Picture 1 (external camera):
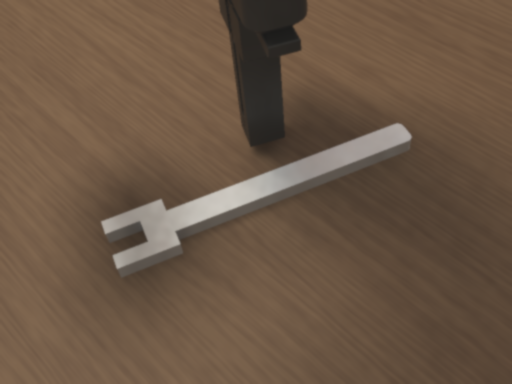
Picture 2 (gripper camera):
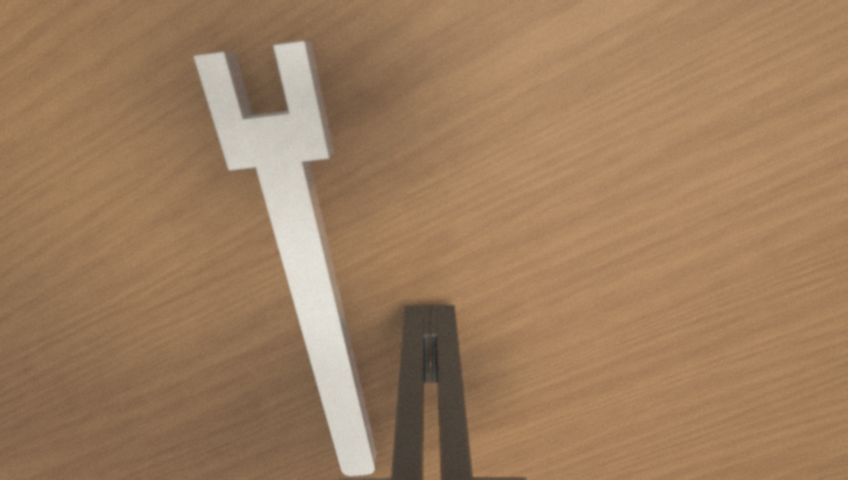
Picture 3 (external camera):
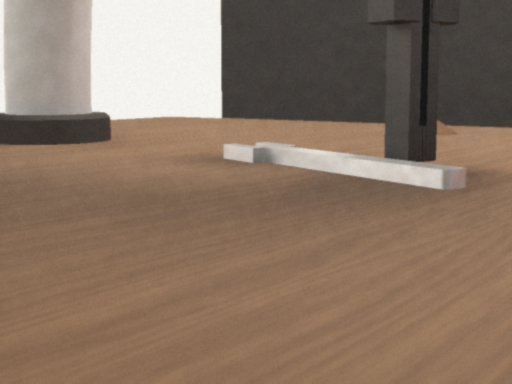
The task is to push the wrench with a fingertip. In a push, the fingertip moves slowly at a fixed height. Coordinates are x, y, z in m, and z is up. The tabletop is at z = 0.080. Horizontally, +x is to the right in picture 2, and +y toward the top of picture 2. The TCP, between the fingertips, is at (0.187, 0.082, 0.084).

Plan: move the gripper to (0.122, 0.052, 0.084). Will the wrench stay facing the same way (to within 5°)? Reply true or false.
false
